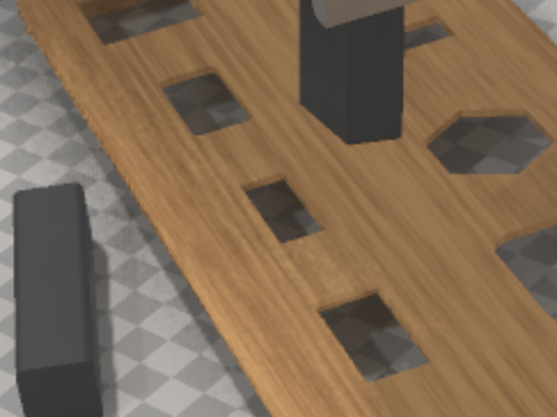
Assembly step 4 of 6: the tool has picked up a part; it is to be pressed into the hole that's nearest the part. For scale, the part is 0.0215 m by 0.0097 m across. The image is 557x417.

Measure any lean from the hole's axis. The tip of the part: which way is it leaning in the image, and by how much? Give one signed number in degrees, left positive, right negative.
6°
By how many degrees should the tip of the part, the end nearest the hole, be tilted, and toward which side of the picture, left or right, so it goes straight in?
6° to the right
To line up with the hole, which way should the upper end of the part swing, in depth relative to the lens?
Toward the lens
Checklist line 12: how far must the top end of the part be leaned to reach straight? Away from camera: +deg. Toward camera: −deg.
-14°
